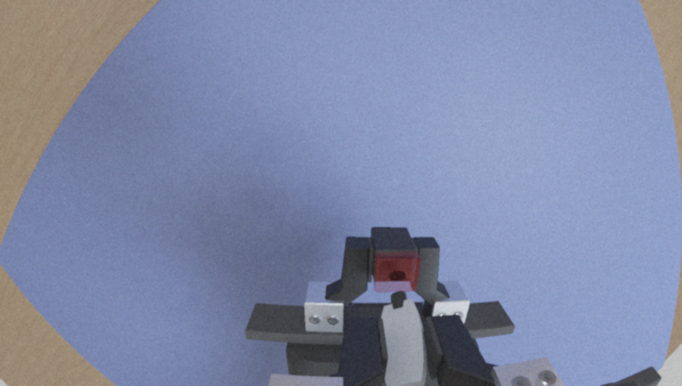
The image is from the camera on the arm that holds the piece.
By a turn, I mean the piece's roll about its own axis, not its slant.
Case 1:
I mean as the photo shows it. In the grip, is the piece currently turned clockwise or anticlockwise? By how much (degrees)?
25.5° anticlockwise

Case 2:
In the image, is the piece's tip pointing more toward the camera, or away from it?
Away

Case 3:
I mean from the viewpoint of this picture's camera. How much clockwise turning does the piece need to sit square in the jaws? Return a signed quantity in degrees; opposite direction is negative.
25.5

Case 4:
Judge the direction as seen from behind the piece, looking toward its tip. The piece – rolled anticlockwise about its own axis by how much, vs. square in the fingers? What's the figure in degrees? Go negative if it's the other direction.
25.5
